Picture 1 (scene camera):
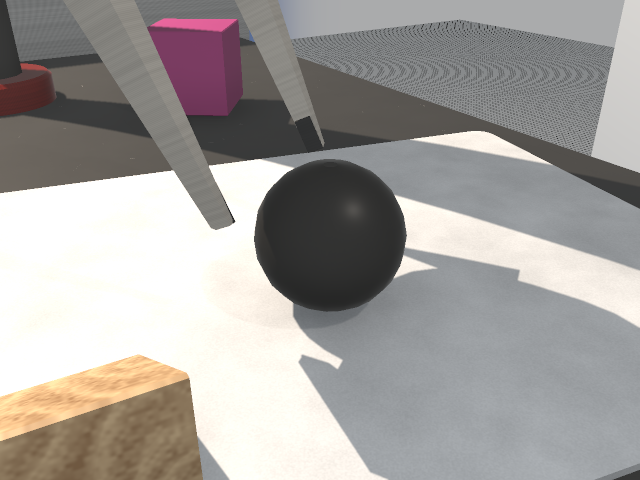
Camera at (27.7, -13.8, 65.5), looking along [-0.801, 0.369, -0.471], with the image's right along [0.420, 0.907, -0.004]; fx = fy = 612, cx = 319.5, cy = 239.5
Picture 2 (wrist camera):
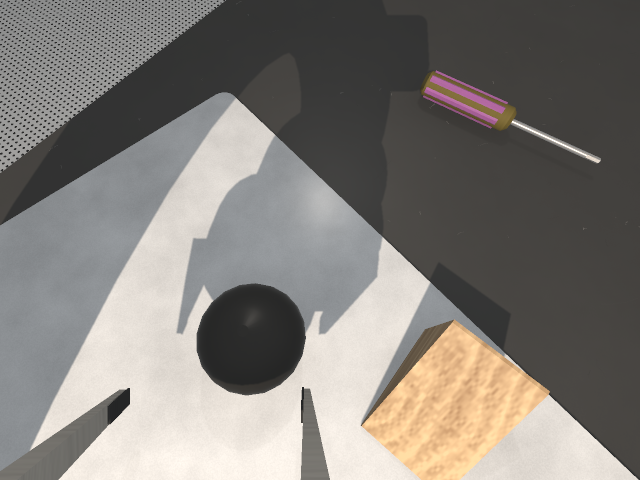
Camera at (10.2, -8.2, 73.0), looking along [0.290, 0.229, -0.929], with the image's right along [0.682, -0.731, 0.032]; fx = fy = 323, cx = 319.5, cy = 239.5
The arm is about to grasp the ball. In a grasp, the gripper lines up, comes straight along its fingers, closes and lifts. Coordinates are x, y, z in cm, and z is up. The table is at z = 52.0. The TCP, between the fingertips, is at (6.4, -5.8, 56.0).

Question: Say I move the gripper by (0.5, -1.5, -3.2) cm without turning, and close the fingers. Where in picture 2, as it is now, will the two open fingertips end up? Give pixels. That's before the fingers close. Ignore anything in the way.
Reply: (184, 404) and (328, 403)

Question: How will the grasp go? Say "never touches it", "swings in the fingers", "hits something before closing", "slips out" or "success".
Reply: never touches it

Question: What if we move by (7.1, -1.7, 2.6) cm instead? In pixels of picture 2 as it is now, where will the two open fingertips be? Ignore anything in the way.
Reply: (260, 299) and (437, 300)

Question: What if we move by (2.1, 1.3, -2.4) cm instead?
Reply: (169, 344) and (311, 344)

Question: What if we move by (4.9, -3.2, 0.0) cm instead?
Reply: (255, 363) and (417, 362)

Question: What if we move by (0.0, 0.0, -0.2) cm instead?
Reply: (132, 395) and (301, 394)

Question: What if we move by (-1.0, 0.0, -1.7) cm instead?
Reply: (130, 409) and (288, 408)

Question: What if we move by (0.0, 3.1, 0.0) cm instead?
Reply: (92, 347) and (256, 347)
